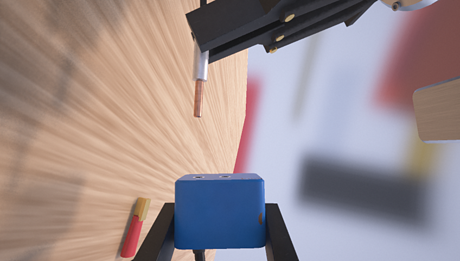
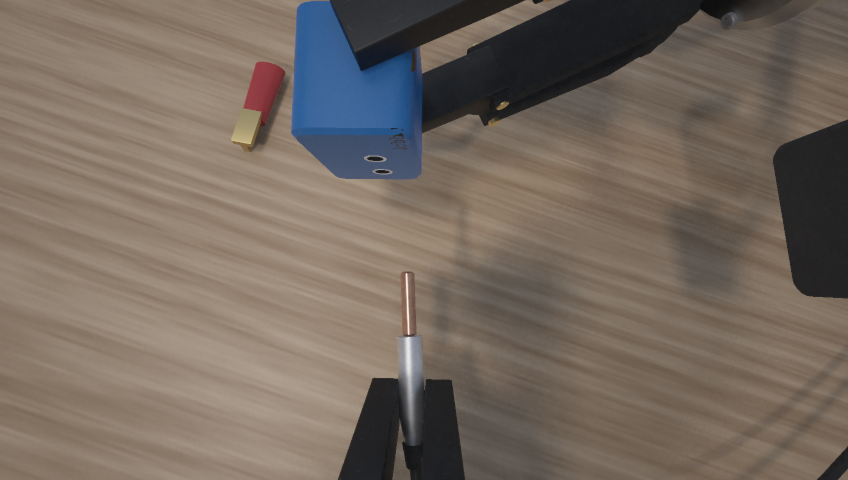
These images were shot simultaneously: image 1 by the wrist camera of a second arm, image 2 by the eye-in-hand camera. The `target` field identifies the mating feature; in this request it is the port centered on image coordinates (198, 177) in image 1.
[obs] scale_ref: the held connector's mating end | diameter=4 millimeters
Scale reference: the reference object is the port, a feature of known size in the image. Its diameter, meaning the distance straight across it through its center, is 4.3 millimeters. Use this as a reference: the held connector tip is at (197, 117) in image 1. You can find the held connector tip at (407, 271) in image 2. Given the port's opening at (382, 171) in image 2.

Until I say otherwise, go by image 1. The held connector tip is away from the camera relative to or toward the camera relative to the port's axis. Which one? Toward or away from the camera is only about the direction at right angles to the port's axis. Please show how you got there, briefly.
Image 1: tip at (197, 117), port at (198, 177)
Image 2: tip at (407, 271), port at (382, 171)
Let g be the gap along the axis, d the offset away from image 1's camera, and s the offset to the right in image 1
s ≈ -0.7 mm
In image 1 it looks 28.1 mm out along the axis: 0.99 g + 0.12 d = 28.1
In image 2 it looks 7.8 mm across the axis (right is positive): -0.96 d - 0.28 s = 7.8
Solving: g = 29.3 mm, d = -7.9 mm
So: Toward
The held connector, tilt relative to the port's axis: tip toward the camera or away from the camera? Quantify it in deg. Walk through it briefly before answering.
If it were straight, the held connector would be seen about 99° from end-on
It's seen about 95° from end-on
Its back end leans 99 - 95 = 4° toward the camera, so its tip points away from the camera
So: Away, 4°
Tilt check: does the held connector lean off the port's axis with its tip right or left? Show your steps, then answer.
Tip at (197, 117)
30 mm back along its center line: (201, 55)
If it were straight, that would be at (197, 57)
The difference has a component of 3.6 px right
At about 2.06 px/mm, that's 3.6 / 2.06 = 1.7 mm
Its back end leans asin(1.7 / 30) = 3° that way, so its tip points left
So: Left
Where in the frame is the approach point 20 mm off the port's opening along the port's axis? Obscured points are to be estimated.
(198, 137)
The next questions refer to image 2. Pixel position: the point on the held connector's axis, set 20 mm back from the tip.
(409, 343)
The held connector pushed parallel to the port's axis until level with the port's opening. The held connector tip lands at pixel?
(409, 171)
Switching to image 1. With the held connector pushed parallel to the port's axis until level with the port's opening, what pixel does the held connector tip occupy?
(197, 179)
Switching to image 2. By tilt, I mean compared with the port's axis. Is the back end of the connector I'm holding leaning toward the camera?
Yes.
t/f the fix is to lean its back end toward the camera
false
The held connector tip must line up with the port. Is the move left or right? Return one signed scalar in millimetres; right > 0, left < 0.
-7.8
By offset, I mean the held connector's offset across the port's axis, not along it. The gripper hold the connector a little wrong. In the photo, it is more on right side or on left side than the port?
Right side
